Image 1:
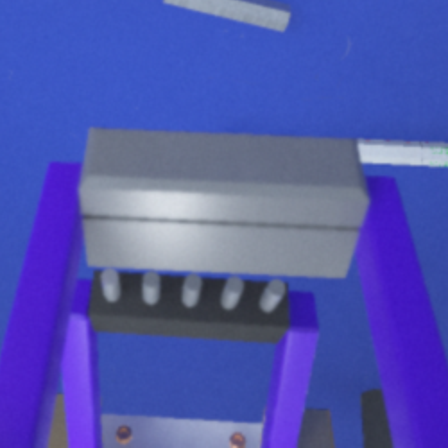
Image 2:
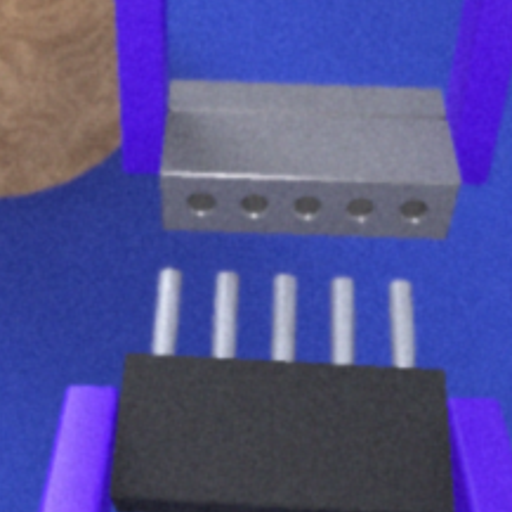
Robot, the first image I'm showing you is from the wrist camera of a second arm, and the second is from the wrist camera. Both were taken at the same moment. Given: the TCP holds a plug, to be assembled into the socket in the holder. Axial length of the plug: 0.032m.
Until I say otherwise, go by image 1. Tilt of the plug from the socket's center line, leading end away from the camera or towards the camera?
towards
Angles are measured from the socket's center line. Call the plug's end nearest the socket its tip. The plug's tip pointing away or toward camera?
toward
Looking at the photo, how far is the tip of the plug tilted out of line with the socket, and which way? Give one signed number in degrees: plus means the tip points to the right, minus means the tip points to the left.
2°
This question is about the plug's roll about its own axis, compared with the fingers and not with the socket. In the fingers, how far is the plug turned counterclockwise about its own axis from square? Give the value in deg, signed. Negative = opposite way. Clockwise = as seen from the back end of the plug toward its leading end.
0
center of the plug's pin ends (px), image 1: [193, 282]
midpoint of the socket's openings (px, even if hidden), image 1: [215, 241]
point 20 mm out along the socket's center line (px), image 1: [210, 298]
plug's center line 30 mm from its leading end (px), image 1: [186, 315]
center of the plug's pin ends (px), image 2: [285, 280]
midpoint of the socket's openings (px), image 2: [307, 208]
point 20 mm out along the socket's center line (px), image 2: [312, 311]
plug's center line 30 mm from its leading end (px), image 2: [279, 500]
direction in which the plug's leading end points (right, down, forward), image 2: [0.05, -0.85, 0.53]
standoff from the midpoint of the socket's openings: 14 mm
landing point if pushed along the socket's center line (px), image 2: [283, 207]
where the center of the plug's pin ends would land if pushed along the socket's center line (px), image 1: [195, 240]
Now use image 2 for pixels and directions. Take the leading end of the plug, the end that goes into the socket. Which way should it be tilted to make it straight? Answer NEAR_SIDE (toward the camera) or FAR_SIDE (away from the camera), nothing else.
FAR_SIDE
